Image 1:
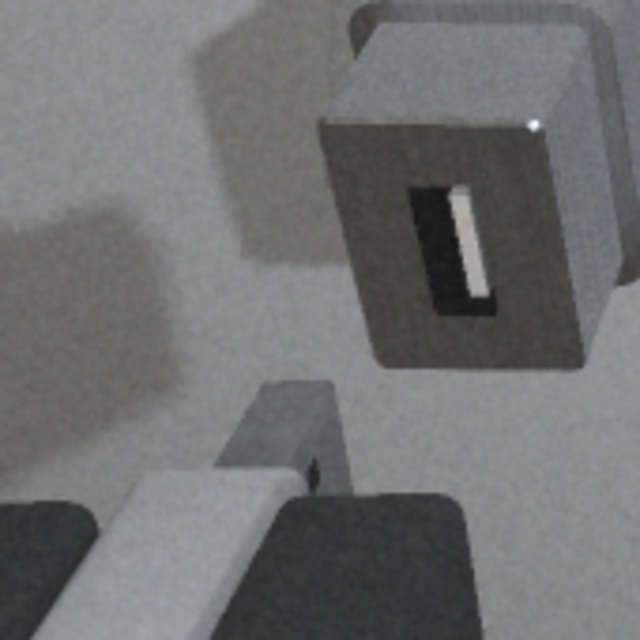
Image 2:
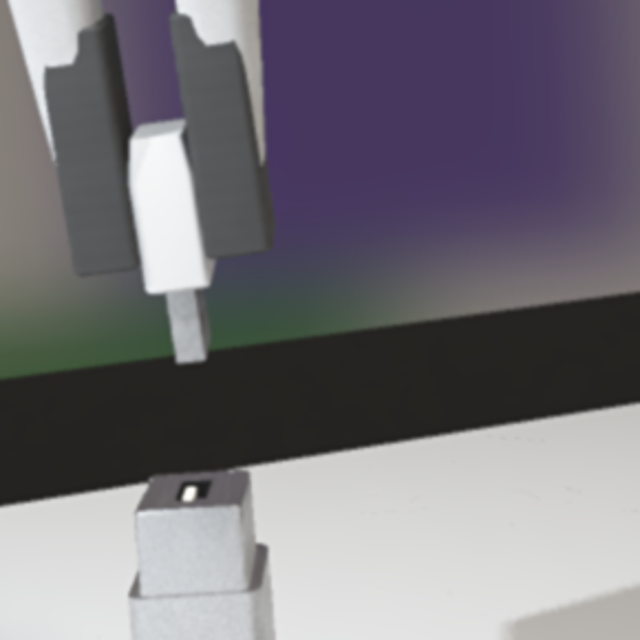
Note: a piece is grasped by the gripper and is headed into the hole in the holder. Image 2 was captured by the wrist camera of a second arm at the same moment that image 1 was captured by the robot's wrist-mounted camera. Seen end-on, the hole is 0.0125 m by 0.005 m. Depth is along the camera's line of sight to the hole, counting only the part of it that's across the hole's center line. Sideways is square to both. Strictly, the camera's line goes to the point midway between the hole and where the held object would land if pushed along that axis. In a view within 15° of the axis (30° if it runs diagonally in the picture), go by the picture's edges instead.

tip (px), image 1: (313, 456)
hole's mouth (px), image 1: (454, 252)
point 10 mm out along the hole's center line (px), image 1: (411, 342)
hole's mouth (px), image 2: (194, 490)
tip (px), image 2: (194, 350)
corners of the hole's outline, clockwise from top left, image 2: (182, 481), (212, 479), (206, 498), (174, 500)
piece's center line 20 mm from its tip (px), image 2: (174, 227)
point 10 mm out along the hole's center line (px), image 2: (188, 428)
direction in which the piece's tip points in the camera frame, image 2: [0.14, 0.97, 0.21]
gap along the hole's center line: 23 mm
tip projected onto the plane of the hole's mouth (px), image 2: (205, 491)
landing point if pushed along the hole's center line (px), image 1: (424, 237)
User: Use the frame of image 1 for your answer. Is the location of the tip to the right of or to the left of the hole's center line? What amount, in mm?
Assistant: left, 2 mm
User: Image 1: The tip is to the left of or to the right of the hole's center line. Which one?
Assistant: left
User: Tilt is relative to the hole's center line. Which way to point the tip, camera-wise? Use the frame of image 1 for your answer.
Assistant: Toward the camera.
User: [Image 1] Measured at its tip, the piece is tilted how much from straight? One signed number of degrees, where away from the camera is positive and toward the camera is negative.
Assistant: +8°
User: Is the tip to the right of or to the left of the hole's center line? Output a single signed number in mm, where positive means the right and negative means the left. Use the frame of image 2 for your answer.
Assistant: 2
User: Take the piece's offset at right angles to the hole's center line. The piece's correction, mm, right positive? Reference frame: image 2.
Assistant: -2 mm
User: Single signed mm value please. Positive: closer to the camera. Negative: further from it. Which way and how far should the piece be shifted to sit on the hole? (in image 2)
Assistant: -2
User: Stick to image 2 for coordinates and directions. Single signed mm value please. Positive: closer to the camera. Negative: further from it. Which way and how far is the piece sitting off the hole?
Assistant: 2
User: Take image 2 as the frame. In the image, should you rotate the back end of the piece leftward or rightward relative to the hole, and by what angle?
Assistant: Rightward, 4°
